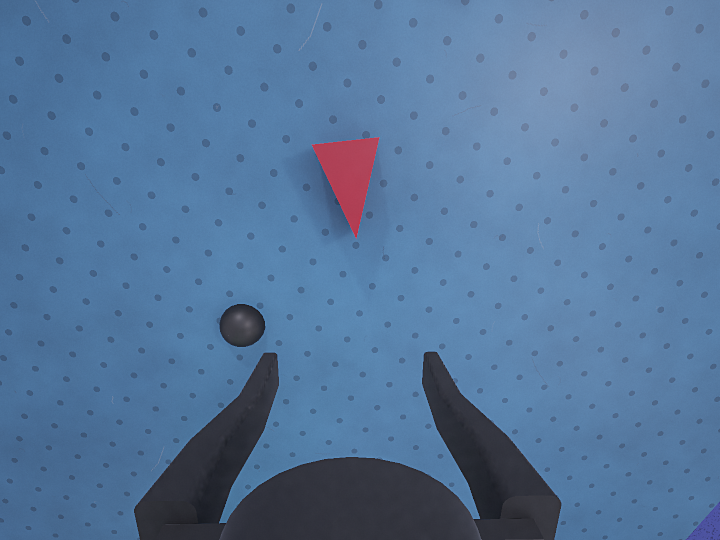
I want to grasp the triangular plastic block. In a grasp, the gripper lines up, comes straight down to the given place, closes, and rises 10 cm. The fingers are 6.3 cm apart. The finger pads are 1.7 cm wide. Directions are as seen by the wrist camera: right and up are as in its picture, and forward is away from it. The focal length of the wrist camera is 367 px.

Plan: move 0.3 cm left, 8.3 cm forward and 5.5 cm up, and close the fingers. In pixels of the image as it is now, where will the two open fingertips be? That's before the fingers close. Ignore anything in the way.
(302, 253) and (397, 253)

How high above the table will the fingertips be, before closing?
0.9 cm

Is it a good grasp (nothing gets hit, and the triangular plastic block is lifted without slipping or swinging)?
No

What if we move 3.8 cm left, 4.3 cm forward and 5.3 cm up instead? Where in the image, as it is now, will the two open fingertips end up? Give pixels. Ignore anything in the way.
(226, 253) and (340, 253)

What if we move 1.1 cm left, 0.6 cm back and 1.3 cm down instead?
(247, 405) and (398, 403)

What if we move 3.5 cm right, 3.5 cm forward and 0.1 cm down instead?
(359, 354) and (477, 353)

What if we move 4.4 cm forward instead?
(296, 348) and (409, 347)
